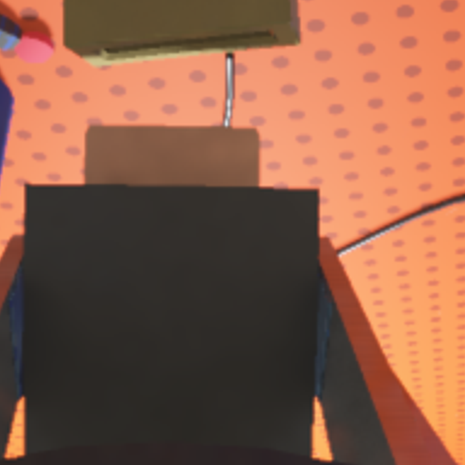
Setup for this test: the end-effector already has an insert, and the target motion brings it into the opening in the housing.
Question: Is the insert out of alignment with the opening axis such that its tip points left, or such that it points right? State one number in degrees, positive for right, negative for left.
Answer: 4
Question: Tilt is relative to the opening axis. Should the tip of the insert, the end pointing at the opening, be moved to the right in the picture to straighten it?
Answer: No
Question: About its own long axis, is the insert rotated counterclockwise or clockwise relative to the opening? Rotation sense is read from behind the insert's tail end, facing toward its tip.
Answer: Clockwise
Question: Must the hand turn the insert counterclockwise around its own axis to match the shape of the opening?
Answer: Yes
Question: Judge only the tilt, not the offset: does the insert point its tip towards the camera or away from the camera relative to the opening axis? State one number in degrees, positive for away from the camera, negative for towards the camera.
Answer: -3
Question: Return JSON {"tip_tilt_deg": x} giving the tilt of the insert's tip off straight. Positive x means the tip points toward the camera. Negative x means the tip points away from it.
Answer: {"tip_tilt_deg": 3}
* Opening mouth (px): [185, 45]
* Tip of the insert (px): [172, 127]
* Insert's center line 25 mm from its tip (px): [170, 275]
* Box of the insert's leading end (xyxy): [89, 124, 255, 130]
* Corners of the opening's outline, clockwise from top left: [97, 51], [267, 32], [272, 41], [108, 59]
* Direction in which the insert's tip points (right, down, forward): [0.02, -1.00, 0.01]
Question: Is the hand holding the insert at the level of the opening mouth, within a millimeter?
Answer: No
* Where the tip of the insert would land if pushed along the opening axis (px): [168, 48]
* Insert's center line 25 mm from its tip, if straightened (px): [179, 275]
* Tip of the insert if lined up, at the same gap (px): [188, 125]
